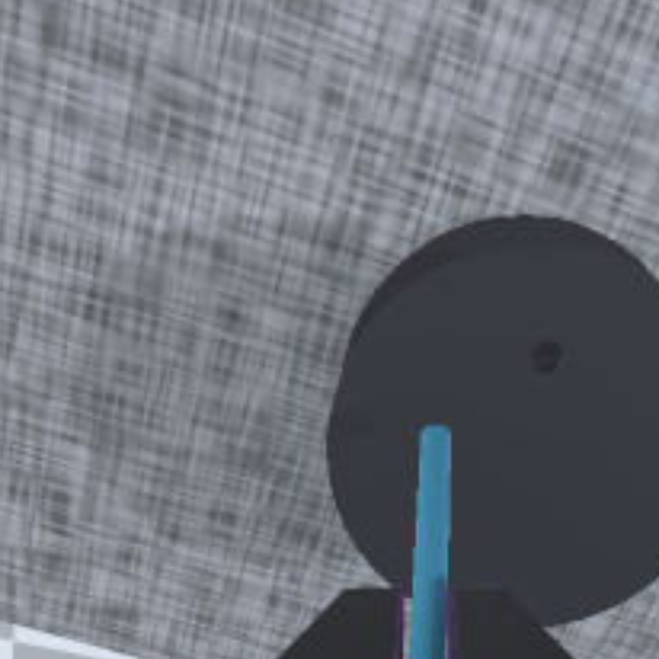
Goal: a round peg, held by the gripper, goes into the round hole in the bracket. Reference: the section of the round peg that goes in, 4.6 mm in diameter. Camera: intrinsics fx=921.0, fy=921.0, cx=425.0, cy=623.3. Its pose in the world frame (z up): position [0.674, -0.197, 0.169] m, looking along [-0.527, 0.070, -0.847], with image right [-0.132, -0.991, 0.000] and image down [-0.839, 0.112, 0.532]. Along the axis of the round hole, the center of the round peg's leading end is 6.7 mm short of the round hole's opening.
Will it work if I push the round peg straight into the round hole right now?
Not yet. Tilt the round peg's rear end 6° to the right and 19° nearer to the camera, pivoting on its tip. Shift the round peg 18.7 mm to the right and 5.9 mm nearer to the camera. Then push it straight in.
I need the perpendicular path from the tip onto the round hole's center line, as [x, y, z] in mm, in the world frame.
[7.5, -18.1, 0.0]
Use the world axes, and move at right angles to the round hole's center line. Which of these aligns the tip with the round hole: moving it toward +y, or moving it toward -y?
-y
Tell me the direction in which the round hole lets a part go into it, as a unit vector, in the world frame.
[0.00, 0.00, -1.00]
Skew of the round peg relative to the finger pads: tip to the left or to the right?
right
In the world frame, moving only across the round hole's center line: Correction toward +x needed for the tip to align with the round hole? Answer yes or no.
yes
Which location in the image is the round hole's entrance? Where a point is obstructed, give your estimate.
[547, 357]
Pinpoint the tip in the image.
[436, 434]
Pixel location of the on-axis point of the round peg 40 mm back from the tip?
[427, 644]
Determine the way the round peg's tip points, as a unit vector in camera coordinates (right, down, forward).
[0.03, -0.78, 0.62]
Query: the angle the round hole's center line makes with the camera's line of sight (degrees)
18°
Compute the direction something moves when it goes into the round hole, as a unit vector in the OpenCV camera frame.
[0.00, -0.53, 0.85]
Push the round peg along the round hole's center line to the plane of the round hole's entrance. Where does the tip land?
[435, 419]
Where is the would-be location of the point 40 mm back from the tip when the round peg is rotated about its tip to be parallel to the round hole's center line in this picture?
[439, 559]
